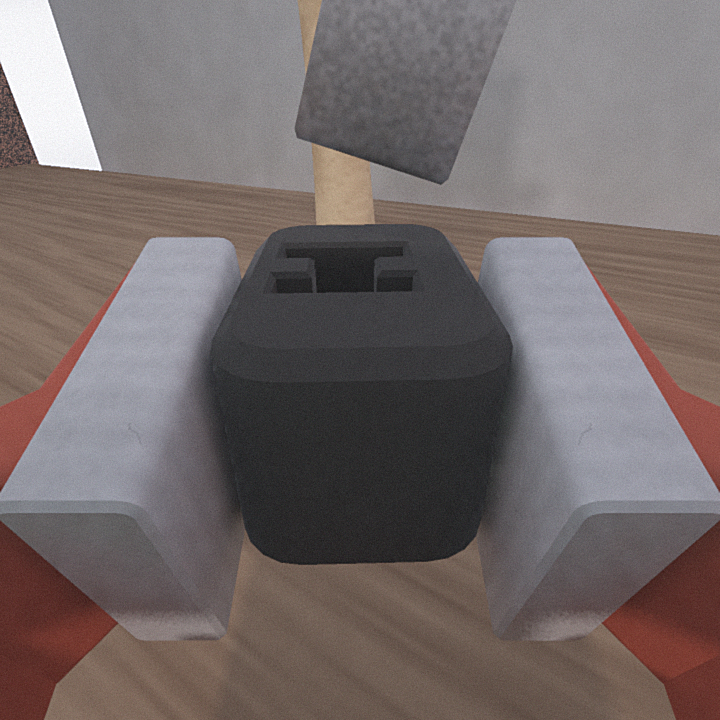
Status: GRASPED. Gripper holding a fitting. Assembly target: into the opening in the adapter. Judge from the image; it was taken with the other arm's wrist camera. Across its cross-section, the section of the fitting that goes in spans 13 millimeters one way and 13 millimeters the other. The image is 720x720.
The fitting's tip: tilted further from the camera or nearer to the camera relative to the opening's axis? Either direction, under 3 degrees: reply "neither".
neither
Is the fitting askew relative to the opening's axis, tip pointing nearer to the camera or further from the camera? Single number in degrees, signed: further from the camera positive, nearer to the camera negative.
-0.8
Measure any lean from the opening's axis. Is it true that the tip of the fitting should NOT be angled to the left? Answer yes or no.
yes
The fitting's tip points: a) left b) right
a
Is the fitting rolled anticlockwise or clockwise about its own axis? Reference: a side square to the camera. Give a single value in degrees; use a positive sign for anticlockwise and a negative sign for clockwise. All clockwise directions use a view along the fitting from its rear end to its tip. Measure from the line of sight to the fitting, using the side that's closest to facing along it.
4.8
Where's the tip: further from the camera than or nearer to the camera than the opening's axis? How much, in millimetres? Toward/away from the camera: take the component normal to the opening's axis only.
0 mm
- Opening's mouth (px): (344, 263)
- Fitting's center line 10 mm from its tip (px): (403, 26)
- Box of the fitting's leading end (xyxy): [298, 125, 436, 183]
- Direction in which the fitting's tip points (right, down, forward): [-0.29, 0.82, 0.48]
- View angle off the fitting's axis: 83.7 degrees
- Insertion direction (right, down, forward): [0.01, 0.85, 0.52]
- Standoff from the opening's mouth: 11 mm
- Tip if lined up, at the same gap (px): (341, 152)
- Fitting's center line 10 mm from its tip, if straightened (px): (367, 19)
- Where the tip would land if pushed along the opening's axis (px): (367, 262)
